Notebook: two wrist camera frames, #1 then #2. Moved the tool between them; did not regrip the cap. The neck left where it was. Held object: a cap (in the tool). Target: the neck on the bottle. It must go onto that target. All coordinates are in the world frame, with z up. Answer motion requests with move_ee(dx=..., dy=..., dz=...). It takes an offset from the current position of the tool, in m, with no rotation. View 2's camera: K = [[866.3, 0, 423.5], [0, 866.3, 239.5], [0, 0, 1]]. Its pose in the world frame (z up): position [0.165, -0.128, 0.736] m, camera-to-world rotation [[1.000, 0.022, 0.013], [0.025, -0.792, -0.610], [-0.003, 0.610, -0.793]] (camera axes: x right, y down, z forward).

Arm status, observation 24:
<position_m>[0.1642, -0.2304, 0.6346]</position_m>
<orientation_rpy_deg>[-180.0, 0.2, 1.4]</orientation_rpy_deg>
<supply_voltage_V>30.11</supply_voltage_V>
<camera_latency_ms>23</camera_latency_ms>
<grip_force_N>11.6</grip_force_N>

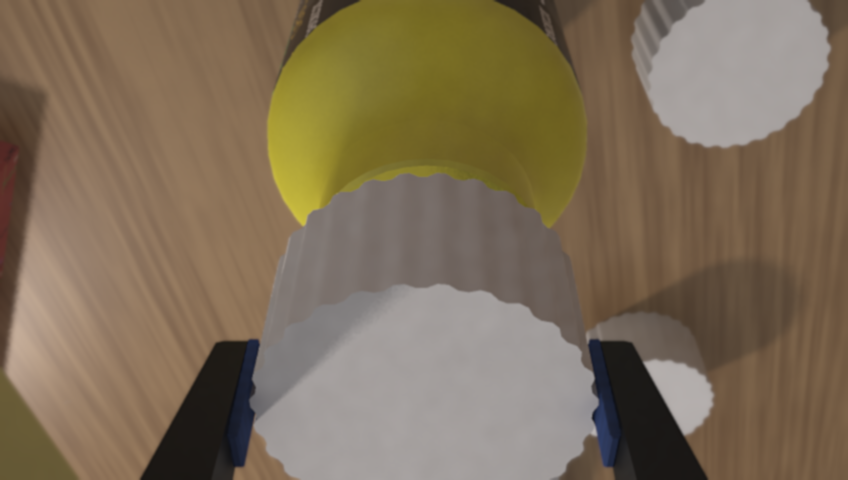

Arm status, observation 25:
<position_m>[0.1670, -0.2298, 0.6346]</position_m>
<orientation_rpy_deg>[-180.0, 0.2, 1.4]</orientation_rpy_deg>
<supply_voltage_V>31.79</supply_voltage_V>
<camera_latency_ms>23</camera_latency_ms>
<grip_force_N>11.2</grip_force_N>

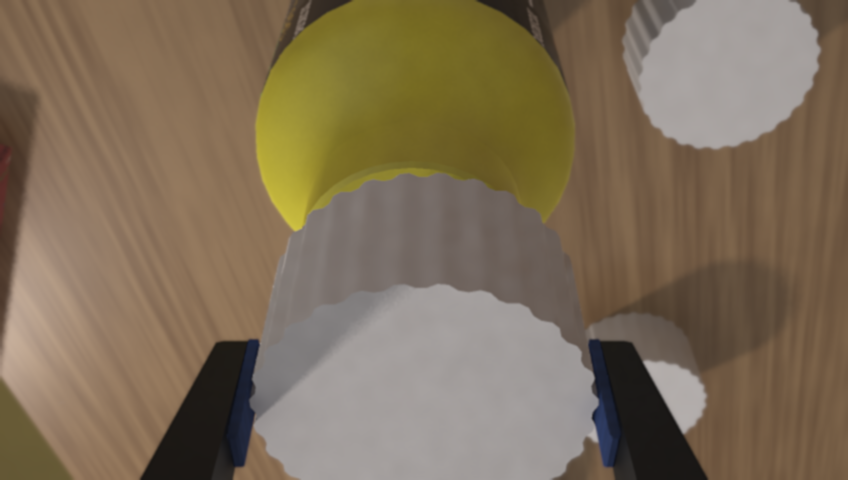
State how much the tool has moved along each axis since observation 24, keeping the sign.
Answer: [0.0028, 0.0006, 0.0000]
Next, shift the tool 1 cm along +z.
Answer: move_ee(dx=0.0000, dy=0.0000, dz=0.0100)
